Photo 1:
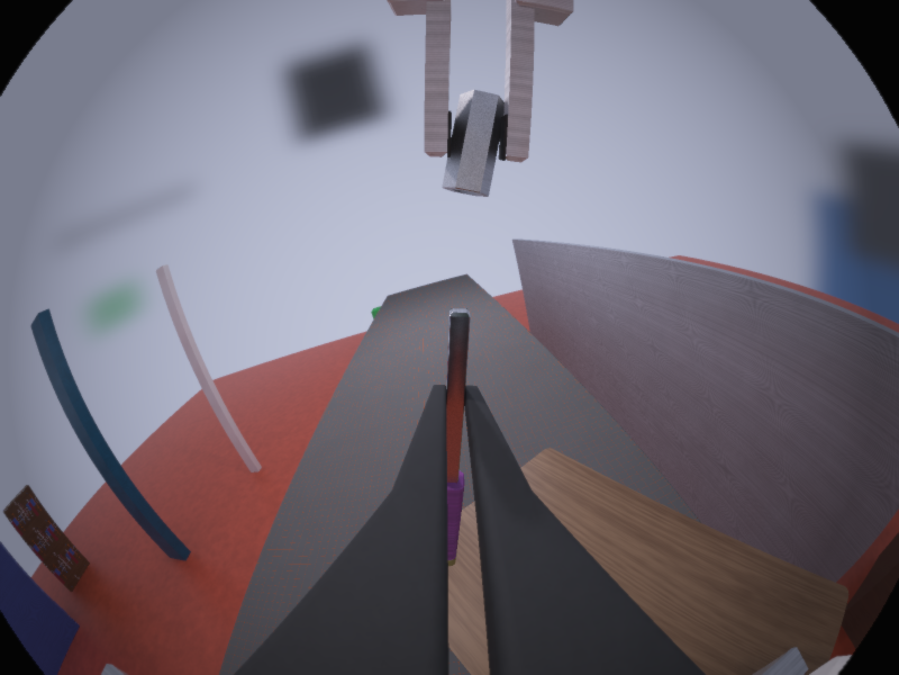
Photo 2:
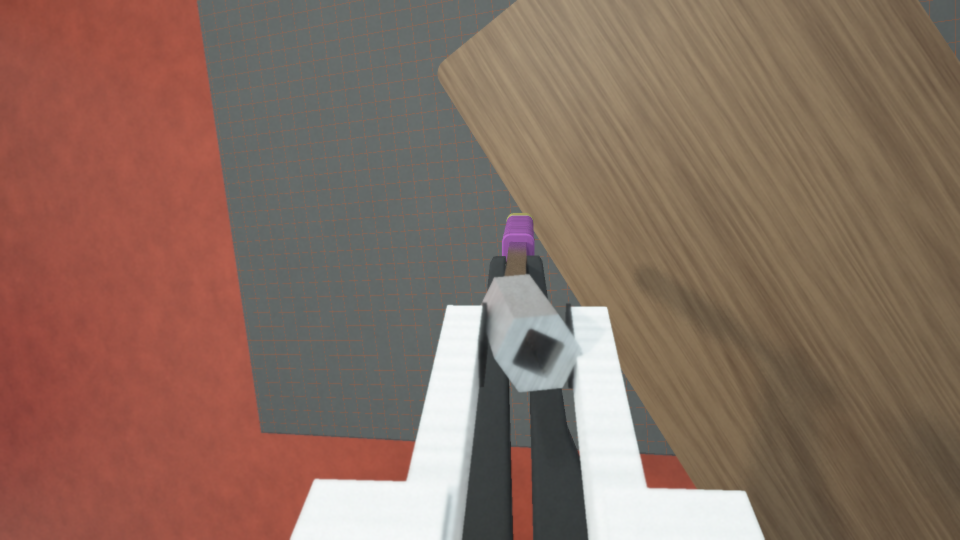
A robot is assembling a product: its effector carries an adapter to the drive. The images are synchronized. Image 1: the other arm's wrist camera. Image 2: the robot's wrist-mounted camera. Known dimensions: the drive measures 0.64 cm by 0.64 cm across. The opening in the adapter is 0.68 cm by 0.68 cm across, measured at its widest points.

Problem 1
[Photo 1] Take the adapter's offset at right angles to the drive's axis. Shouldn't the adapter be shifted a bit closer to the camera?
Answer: Yes

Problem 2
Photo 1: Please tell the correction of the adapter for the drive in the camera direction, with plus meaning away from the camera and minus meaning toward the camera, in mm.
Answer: -6.2 mm

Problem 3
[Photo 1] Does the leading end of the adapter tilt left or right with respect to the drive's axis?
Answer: left

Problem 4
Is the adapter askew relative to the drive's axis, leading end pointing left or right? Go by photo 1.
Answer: left

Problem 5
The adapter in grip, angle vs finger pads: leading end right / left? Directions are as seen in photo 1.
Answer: left

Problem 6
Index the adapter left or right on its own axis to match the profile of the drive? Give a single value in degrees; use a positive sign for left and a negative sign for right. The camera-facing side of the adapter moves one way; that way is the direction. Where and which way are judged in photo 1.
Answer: -26
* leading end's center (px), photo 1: (465, 192)
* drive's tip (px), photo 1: (459, 310)
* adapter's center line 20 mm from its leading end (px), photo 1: (476, 132)
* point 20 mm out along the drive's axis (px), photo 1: (462, 245)
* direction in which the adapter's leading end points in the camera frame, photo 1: [-0.17, 0.90, 0.40]
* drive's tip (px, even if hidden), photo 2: (514, 294)
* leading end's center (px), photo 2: (513, 305)
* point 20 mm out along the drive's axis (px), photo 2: (513, 313)
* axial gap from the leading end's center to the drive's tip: 36.3 mm
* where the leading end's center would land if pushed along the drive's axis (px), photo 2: (516, 271)
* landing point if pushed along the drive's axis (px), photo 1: (460, 305)

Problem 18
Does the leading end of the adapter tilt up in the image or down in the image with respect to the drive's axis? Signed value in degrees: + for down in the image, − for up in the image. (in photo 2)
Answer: 0

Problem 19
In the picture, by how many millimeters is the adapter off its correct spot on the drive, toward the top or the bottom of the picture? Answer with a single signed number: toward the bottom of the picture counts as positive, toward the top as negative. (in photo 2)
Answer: -6.1 mm

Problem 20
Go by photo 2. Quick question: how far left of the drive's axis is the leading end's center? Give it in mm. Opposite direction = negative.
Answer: -0.4
